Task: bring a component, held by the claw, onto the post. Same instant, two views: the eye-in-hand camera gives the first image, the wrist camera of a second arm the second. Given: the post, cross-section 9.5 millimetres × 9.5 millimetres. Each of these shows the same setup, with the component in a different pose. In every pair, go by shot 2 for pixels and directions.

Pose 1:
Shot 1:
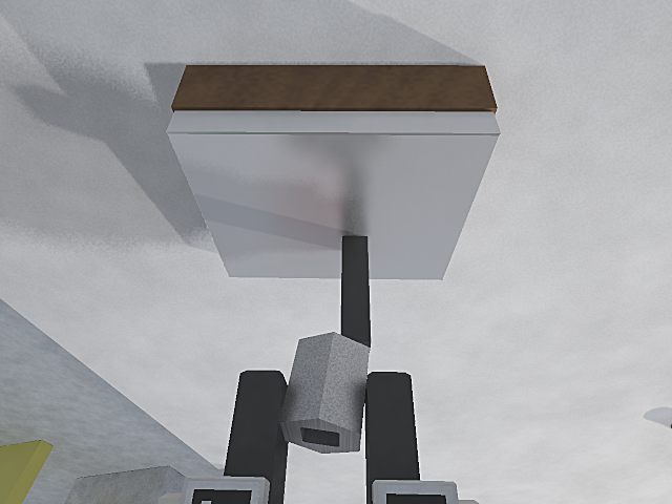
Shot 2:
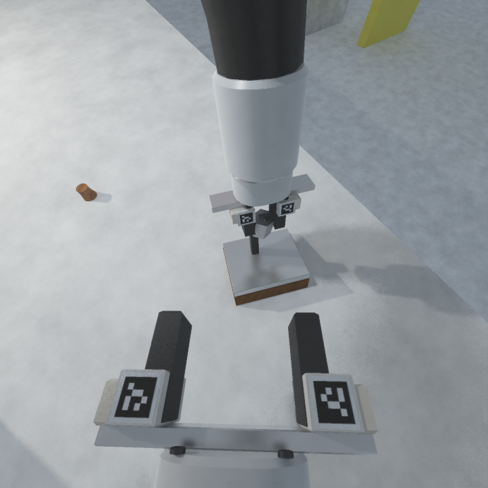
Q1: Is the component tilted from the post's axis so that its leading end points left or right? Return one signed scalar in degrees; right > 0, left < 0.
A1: -8.9

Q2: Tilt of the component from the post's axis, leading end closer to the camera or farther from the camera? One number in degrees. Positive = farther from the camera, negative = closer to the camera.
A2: 7.6

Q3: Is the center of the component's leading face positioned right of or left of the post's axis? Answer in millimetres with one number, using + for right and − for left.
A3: 8.0

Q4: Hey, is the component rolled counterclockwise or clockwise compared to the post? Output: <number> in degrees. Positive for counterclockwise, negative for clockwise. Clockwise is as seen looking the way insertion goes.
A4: 0.8
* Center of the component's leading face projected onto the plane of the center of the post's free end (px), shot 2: [260, 233]
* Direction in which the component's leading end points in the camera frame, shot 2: [-0.08, 0.51, 0.85]

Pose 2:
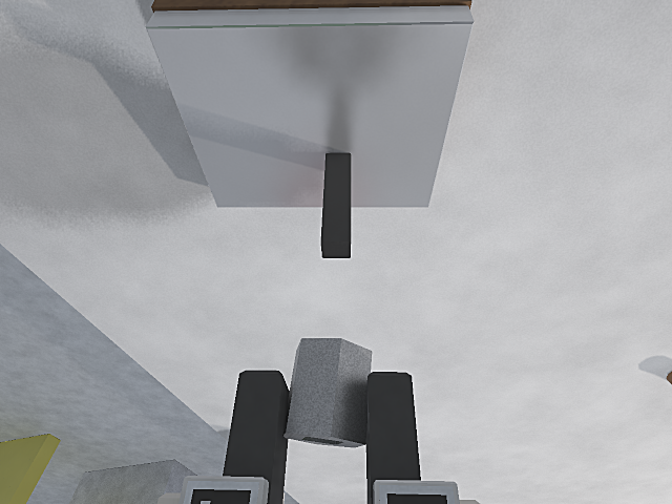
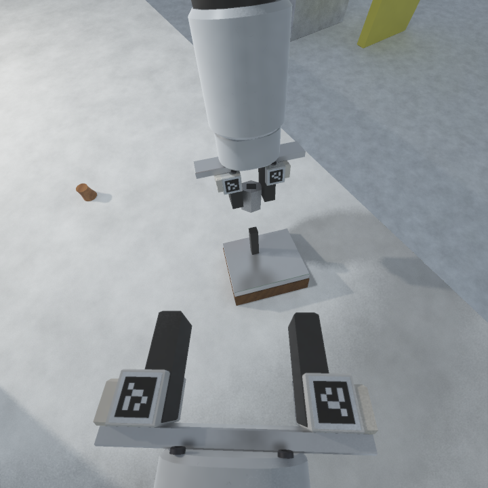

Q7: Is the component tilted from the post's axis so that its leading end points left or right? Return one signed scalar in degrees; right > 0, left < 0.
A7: -4.4

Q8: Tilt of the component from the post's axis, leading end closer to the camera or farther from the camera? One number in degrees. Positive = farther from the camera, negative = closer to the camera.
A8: -5.3

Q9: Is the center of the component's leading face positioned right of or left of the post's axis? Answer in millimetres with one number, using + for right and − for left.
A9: -1.1

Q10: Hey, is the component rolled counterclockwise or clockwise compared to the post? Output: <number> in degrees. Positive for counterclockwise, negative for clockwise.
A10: -13.3
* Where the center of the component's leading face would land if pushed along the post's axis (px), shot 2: [252, 225]
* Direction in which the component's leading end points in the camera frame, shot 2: [0.00, 0.69, 0.72]
